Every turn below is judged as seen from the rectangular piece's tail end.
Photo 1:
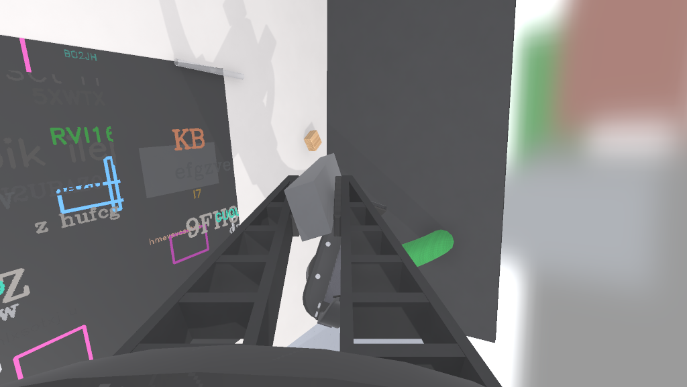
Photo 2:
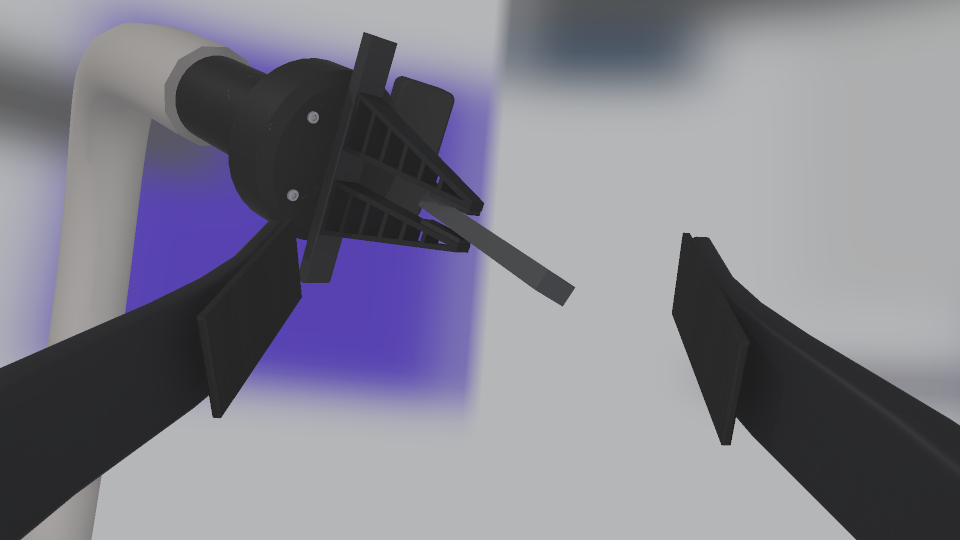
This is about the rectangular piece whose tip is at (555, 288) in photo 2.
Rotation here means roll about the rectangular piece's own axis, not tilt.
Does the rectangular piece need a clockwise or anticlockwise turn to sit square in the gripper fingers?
Clockwise

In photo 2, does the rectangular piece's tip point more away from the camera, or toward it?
Toward
